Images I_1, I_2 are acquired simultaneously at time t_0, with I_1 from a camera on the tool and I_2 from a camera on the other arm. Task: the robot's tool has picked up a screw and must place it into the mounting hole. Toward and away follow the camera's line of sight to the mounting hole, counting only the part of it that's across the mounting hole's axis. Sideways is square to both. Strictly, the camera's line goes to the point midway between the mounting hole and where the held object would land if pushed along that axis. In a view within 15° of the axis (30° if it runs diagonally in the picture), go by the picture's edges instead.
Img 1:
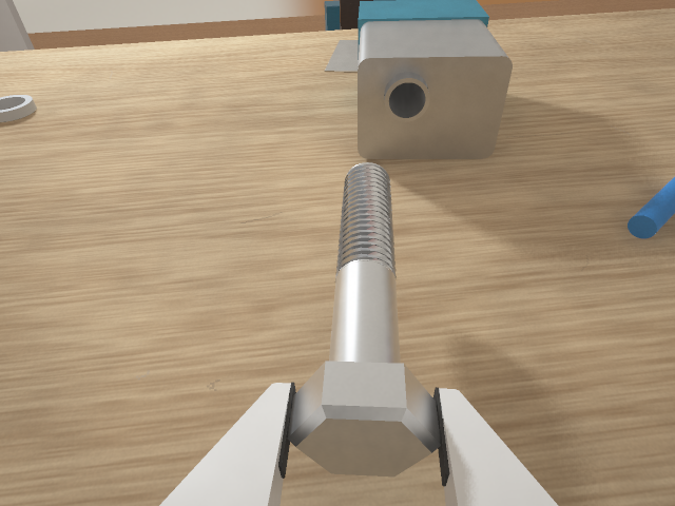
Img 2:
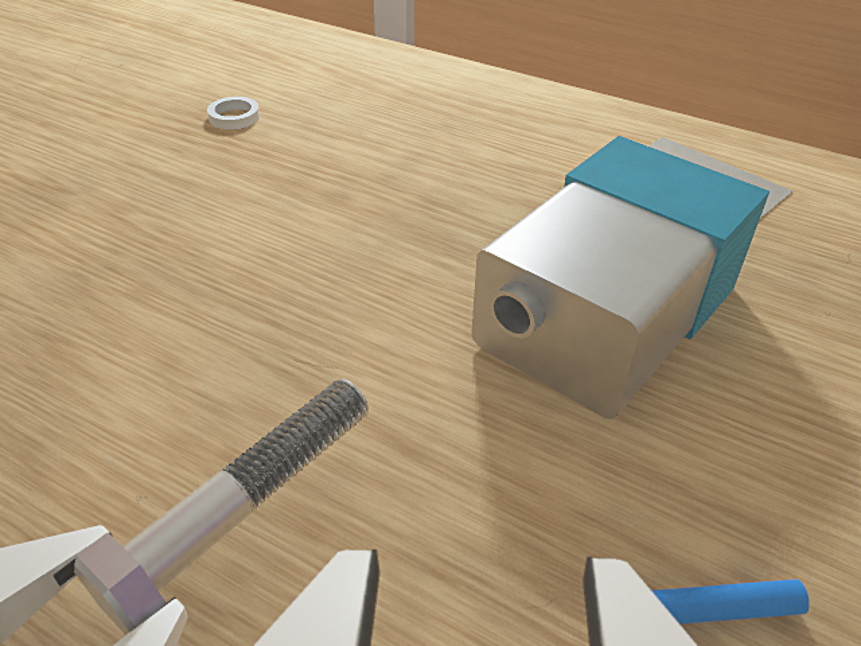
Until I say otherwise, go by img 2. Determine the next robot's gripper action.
Shift the screw 14 mm down in the image and 11 mm closer to the camera. Then guide it straight in.
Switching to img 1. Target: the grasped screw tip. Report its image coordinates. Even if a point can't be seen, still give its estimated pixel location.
(367, 181)
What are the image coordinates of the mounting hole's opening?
(407, 100)
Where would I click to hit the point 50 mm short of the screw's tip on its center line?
(365, 285)
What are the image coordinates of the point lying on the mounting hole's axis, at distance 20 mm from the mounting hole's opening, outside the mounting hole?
(410, 119)
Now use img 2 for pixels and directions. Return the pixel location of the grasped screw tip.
(352, 397)
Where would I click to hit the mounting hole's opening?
(511, 314)
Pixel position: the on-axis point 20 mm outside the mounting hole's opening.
(478, 343)
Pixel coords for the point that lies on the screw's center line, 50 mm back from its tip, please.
(232, 494)
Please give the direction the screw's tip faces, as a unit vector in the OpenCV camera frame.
[0.64, -0.52, 0.57]
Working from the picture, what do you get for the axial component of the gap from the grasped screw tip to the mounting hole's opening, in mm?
66 mm
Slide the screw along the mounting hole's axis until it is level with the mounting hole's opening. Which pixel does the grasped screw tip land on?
(473, 298)
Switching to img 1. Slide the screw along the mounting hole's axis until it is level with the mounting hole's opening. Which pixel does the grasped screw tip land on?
(368, 105)
